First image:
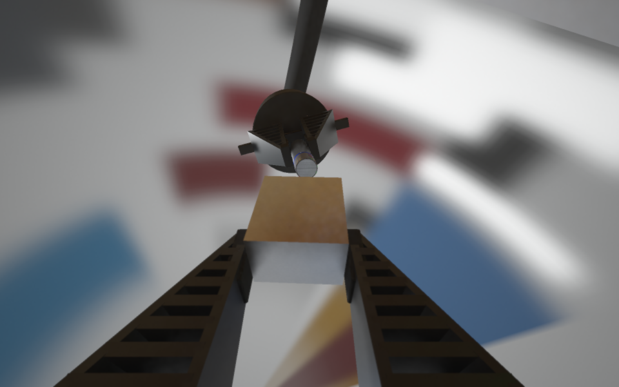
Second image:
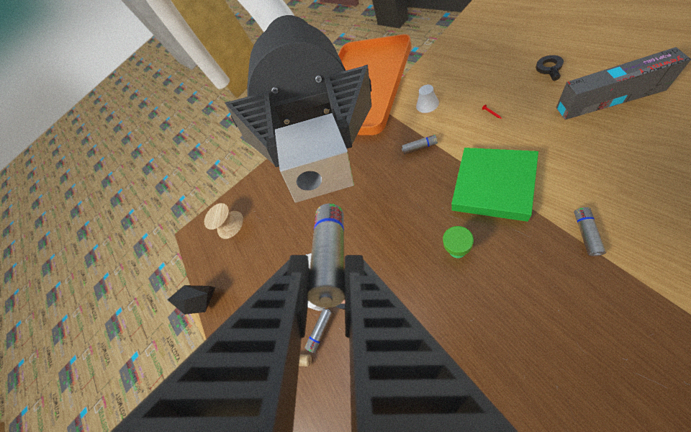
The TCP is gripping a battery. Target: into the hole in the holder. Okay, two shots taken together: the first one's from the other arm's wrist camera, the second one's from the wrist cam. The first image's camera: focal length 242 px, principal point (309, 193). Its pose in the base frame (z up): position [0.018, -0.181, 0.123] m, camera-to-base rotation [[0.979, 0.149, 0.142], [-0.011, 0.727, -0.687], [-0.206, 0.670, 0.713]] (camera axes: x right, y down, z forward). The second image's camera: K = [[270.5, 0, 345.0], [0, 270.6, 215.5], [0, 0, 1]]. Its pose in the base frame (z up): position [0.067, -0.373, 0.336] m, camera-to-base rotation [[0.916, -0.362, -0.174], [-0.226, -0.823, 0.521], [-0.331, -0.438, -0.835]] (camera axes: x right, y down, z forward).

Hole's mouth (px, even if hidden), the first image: (291, 197)
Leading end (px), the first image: (306, 168)
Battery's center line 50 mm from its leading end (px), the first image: (298, 147)
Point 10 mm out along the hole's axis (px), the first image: (293, 186)
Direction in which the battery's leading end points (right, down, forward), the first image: [0.14, 0.43, -0.89]
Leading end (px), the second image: (329, 214)
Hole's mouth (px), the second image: (309, 181)
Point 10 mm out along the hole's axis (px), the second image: (311, 192)
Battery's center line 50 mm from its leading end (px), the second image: (325, 297)
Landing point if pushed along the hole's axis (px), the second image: (320, 177)
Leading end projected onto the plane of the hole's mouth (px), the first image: (304, 198)
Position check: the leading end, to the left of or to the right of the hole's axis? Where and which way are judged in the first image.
Right
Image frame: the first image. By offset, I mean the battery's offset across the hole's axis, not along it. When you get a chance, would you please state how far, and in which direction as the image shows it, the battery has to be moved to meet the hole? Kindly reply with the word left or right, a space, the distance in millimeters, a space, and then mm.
left 7 mm
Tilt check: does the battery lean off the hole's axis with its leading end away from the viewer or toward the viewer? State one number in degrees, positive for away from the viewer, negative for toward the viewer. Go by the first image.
-14
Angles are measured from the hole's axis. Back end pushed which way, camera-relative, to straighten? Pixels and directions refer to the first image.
Toward the camera.
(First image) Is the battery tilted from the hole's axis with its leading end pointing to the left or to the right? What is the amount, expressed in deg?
Right, 9°
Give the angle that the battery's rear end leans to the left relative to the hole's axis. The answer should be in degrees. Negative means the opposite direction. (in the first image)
9
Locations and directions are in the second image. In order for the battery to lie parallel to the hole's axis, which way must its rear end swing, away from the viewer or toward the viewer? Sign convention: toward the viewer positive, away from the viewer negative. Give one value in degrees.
-12
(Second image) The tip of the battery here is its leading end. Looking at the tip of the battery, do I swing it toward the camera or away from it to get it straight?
Toward
